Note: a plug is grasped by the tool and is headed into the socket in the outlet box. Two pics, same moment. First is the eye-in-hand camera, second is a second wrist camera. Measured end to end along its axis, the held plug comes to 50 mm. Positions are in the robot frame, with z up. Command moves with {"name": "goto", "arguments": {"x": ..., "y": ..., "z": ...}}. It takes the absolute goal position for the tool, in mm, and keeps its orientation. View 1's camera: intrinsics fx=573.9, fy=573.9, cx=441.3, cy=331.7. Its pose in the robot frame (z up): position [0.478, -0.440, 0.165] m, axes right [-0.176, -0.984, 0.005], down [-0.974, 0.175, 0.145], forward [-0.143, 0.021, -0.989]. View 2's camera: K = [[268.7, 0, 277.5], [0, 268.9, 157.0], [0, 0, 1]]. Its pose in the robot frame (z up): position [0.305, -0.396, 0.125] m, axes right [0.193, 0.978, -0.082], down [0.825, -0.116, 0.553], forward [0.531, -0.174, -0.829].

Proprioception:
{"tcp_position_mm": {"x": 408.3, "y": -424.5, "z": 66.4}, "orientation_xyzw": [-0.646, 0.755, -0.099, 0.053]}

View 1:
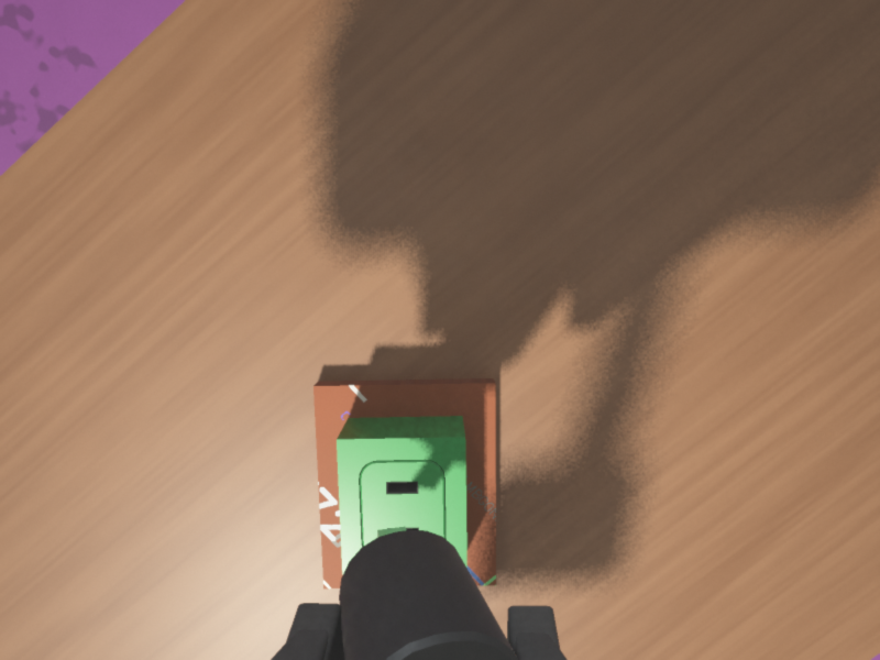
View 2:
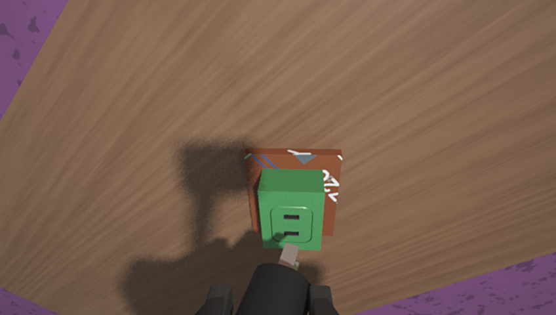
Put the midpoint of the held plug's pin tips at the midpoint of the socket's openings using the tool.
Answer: {"name": "goto", "arguments": {"x": 410.1, "y": -426.2, "z": 47.5}}
